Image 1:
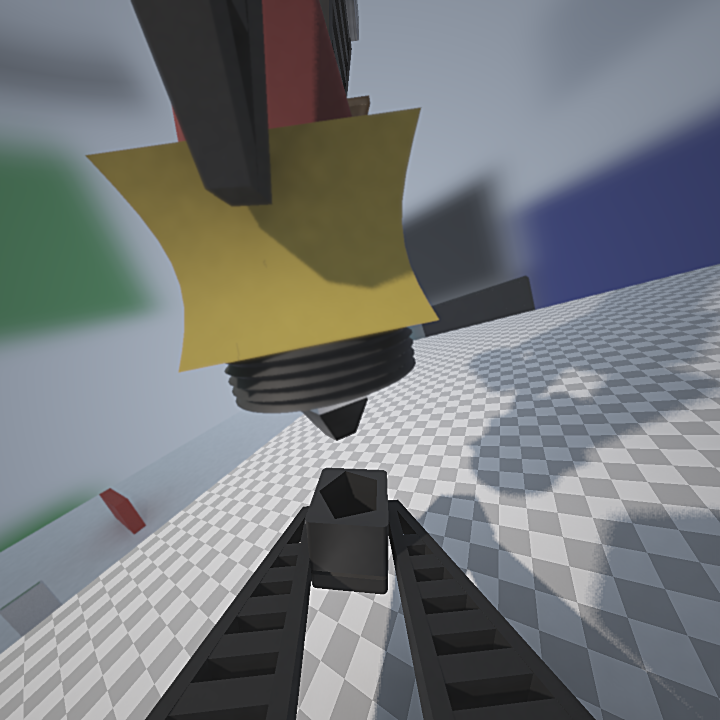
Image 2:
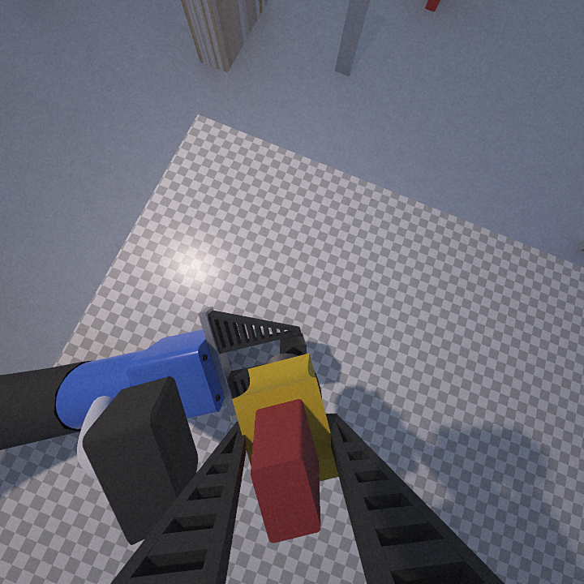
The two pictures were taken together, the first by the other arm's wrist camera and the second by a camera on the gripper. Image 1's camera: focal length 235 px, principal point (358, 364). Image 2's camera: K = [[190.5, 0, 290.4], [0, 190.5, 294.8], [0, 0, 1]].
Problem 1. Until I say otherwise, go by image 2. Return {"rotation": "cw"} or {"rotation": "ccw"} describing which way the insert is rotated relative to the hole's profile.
{"rotation": "ccw"}
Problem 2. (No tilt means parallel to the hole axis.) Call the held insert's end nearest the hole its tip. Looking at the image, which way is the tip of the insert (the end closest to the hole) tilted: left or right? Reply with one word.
right
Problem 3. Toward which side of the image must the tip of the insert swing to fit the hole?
Left
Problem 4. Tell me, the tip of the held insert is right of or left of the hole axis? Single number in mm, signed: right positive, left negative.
-4.7
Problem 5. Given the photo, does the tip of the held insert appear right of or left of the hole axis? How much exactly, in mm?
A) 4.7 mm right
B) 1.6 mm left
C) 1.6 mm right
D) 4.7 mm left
D
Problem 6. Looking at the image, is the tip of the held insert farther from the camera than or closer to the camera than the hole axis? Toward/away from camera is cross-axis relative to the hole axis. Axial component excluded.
Closer
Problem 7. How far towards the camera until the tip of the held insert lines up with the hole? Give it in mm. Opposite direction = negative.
-1.2
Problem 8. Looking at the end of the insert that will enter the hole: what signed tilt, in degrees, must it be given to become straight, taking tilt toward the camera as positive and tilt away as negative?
9°
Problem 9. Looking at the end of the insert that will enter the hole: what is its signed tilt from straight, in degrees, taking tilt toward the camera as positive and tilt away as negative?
-9°
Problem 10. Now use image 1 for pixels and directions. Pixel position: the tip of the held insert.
(341, 430)
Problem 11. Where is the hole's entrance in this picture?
(350, 492)
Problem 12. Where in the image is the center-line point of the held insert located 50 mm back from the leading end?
(287, 197)
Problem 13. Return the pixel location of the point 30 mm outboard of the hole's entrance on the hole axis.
(346, 395)
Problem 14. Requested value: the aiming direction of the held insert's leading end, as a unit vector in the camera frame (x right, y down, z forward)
[0.18, 0.94, 0.29]
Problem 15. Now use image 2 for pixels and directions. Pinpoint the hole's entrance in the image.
(293, 357)
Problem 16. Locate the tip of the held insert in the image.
(288, 375)
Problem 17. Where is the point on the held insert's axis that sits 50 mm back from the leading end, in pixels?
(287, 435)
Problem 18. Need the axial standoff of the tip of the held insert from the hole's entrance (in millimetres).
22.7 mm
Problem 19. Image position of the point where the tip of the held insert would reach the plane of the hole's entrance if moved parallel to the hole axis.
(287, 357)
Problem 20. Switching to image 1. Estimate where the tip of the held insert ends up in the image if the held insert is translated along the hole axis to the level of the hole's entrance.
(345, 506)
